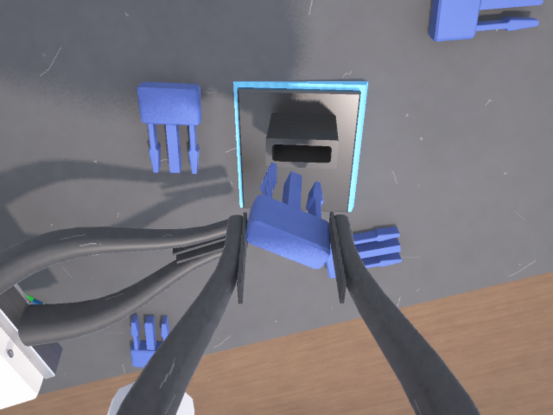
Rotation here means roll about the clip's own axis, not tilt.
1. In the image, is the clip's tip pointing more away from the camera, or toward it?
Away
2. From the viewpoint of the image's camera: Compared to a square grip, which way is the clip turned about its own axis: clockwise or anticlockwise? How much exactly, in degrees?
Clockwise, 24 deg
